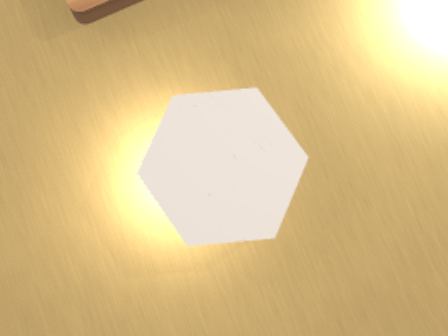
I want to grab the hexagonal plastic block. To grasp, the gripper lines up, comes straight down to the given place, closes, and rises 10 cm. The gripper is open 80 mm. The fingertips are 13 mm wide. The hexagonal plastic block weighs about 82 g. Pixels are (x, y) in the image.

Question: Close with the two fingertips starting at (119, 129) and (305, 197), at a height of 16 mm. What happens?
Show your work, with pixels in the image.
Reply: Way in: clear.
The fingers overlap it by 16 mm from their tips.
Width at the pads: 57 mm
Once gripped, the pads press on it head-on.
Weight: about 82 g
Center of mass: (219, 166), 0 mm horizontally from the middle of where it's gripped
The pads can hold that.
Answer: It's held firmly, and lifts cleanly.
